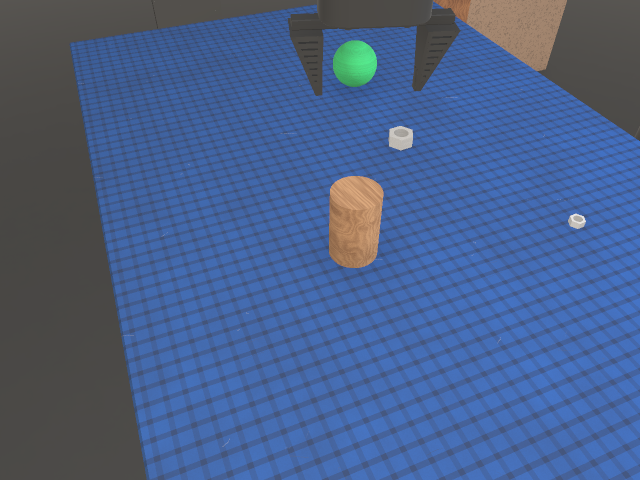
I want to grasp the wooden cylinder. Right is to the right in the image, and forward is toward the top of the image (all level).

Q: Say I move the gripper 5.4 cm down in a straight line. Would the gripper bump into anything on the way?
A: No.
